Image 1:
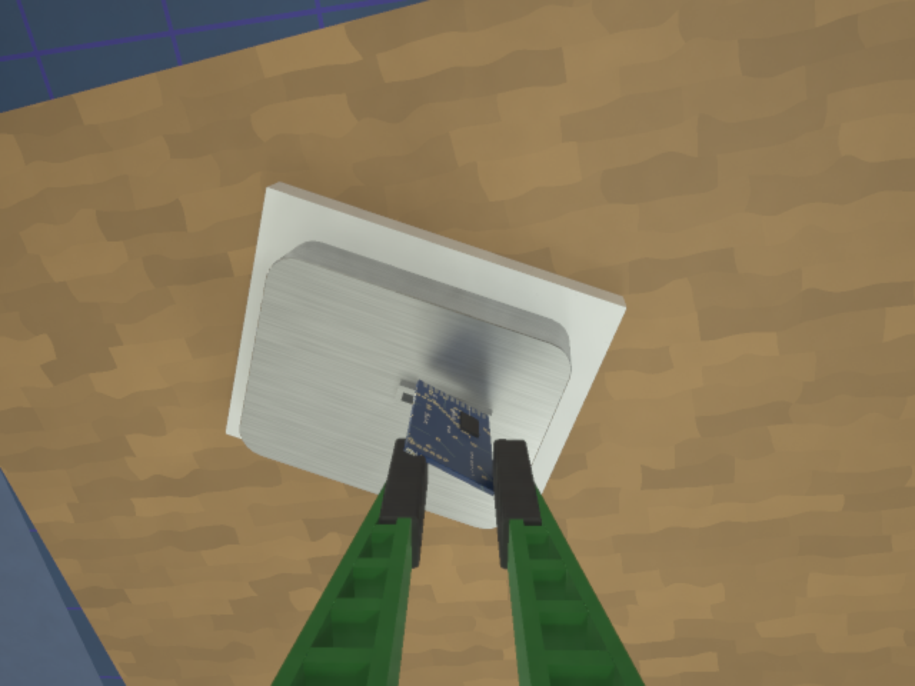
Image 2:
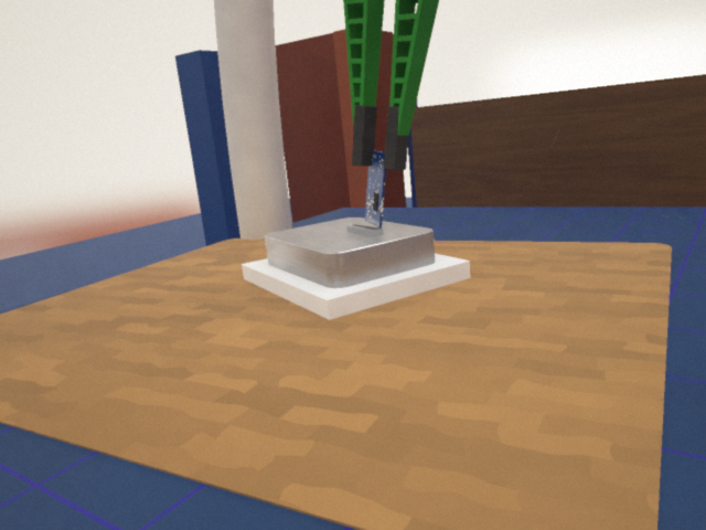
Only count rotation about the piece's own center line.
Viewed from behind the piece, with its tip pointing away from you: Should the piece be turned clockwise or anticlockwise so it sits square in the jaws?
anticlockwise

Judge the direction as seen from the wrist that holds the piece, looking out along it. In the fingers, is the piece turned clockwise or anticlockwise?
clockwise

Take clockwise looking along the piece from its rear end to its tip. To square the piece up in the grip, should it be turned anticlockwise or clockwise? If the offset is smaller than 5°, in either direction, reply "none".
anticlockwise
